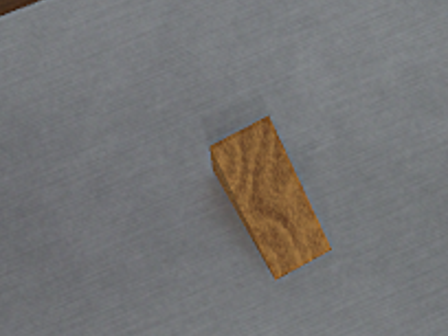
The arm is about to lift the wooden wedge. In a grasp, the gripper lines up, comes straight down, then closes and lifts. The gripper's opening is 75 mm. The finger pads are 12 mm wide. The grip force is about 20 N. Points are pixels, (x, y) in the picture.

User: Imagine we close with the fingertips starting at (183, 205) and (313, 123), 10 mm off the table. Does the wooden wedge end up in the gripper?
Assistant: Yes
